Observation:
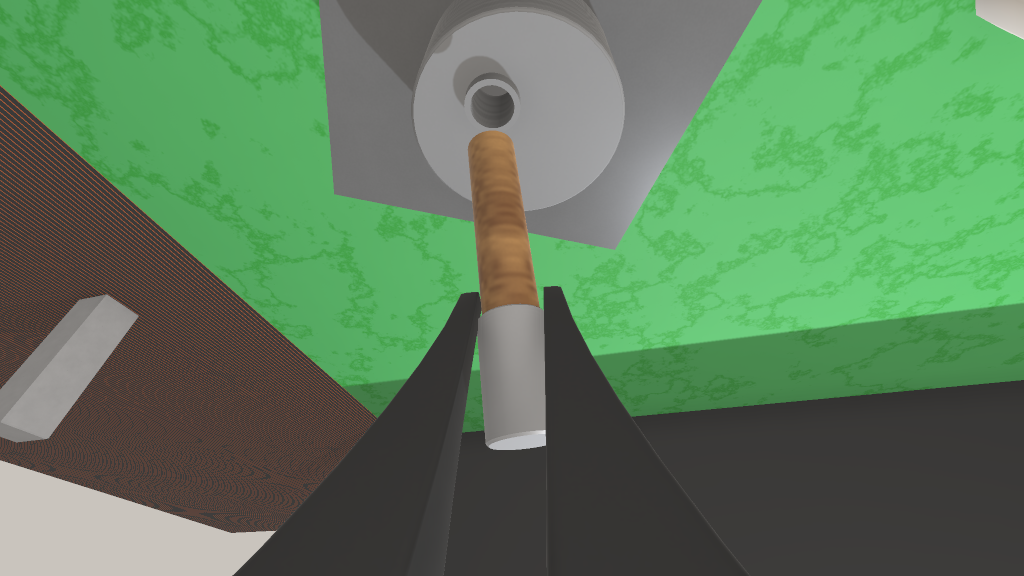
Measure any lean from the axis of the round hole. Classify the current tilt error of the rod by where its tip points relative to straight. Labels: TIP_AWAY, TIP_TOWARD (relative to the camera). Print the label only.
TIP_TOWARD

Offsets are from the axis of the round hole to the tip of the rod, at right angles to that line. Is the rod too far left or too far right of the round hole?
right

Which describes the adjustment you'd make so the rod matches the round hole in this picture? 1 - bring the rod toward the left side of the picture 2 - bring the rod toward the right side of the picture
1

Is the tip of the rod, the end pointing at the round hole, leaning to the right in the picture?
No

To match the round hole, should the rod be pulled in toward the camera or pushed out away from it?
Pulled in

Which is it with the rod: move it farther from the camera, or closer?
Move it closer to the camera, 3.0 mm.
